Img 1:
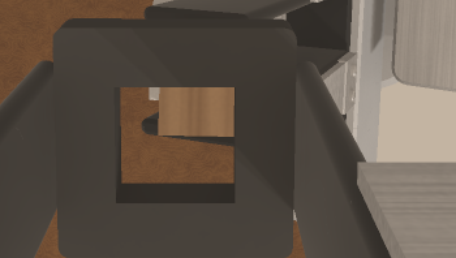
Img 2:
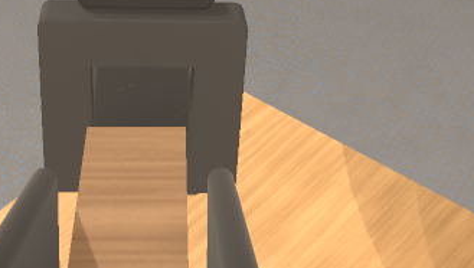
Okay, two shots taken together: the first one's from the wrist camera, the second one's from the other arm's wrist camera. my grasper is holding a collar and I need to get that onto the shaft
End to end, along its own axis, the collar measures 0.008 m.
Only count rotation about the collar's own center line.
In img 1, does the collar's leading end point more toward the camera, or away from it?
Away
